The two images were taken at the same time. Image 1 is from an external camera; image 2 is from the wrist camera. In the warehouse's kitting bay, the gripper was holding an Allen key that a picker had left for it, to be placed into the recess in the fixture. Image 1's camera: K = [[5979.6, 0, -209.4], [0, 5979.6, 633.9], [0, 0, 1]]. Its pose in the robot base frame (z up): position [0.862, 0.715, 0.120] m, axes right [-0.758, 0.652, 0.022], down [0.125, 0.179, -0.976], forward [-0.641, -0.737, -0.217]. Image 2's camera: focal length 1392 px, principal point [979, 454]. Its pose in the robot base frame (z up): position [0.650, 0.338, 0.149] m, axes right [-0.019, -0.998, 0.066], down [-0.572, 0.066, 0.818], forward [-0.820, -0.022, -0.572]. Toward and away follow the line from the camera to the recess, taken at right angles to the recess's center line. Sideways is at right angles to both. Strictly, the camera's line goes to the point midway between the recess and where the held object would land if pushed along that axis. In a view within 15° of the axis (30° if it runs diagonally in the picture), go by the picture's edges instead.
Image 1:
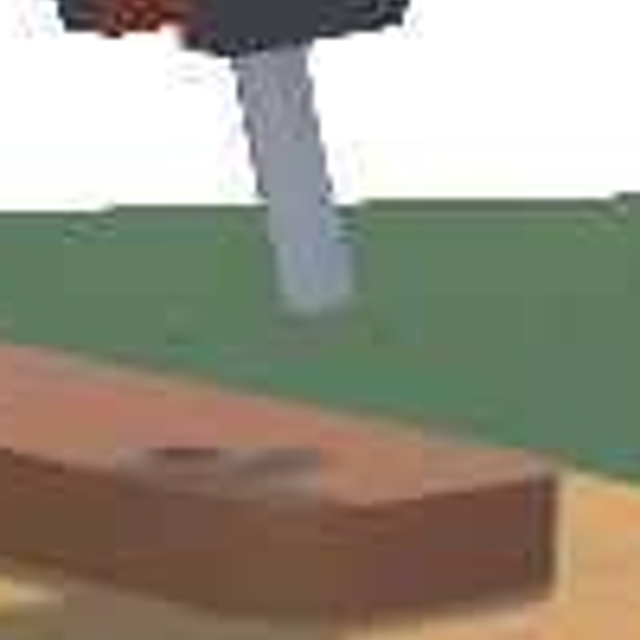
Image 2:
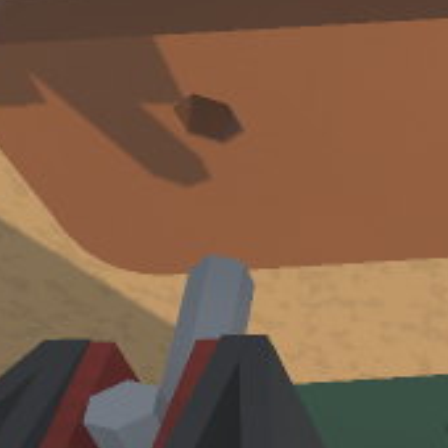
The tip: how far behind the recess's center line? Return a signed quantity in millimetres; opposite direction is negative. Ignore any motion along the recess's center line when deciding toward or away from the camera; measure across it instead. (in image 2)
10.2

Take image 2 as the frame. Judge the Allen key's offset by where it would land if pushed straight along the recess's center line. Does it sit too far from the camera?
Yes.

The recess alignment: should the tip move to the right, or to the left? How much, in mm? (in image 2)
5.7 mm left

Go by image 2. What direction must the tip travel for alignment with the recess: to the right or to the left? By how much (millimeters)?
5.7 mm left
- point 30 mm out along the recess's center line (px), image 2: [119, 357]
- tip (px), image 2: [223, 275]
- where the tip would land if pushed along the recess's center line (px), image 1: [312, 439]
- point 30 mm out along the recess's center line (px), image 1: [202, 44]
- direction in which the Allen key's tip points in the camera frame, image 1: [0.21, 0.96, 0.18]
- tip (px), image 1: [318, 309]
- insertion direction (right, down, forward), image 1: [-0.02, 0.98, 0.22]
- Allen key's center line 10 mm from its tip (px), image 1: [292, 177]
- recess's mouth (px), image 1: [187, 452]
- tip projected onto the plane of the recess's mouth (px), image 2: [245, 205]
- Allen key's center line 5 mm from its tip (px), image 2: [216, 306]

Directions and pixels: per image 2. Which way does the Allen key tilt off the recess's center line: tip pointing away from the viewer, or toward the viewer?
away

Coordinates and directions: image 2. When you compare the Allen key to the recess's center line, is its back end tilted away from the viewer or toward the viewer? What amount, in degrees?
13 degrees toward
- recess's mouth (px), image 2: [207, 119]
